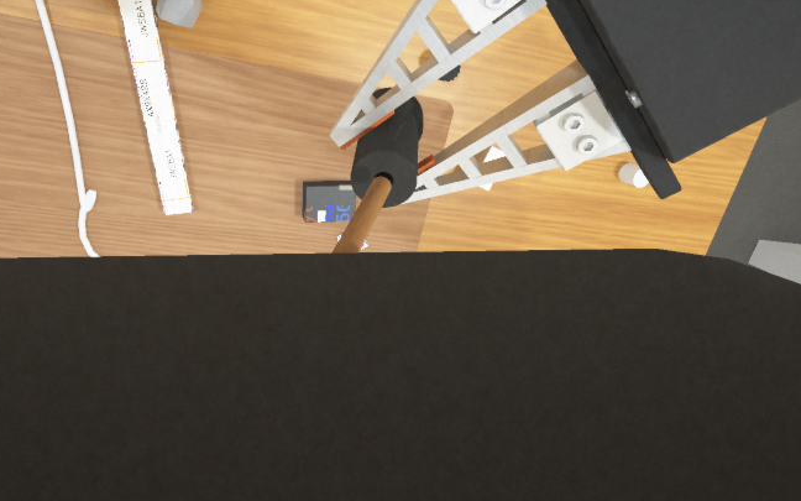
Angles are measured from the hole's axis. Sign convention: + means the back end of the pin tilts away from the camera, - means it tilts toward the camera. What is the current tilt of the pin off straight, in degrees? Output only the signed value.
-2
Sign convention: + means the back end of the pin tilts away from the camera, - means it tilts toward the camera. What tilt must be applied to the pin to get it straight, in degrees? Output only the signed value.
+2
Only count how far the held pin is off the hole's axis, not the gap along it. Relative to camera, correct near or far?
Far
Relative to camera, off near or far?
Near
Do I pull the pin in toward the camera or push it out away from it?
Push it out away from the camera, 1.8 mm.
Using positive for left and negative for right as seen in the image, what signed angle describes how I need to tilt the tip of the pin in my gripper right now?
11°
